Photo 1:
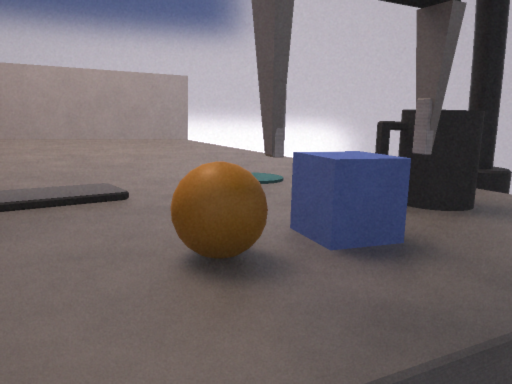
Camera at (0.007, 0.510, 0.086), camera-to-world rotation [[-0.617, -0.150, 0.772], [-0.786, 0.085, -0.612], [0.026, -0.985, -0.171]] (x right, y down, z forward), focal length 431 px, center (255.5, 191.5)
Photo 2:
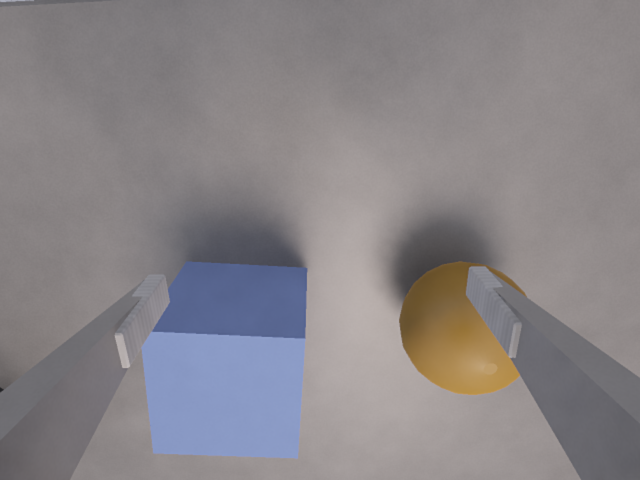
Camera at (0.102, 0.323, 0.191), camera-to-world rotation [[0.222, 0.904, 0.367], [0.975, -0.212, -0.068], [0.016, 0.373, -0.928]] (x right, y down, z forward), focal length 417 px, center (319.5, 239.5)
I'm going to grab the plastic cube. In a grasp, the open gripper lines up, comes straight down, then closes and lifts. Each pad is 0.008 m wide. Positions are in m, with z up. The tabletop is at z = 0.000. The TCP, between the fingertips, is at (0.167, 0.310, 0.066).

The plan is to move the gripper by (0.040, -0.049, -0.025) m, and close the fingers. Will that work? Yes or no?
Yes

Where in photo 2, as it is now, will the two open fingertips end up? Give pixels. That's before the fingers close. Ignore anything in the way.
(113, 362) and (344, 356)

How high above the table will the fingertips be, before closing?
0.041 m

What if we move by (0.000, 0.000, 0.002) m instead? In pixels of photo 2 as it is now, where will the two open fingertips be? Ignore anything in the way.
(166, 291) and (469, 283)

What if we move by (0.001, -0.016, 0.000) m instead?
(125, 300) and (421, 293)

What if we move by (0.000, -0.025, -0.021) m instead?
(123, 276) and (384, 269)

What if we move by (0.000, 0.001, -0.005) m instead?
(173, 280) and (463, 273)

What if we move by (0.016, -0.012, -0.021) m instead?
(169, 303) and (421, 297)

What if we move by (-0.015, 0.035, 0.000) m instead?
(255, 224) and (571, 217)

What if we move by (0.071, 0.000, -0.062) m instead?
(251, 346) and (439, 341)
